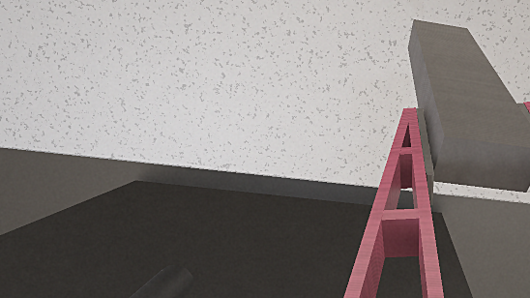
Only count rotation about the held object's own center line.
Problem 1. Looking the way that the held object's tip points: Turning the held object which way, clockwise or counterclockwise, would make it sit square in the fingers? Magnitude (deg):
12° counterclockwise
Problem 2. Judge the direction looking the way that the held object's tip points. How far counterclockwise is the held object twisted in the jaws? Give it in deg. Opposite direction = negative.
-12
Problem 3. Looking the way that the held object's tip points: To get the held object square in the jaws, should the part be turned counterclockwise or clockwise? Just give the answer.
counterclockwise
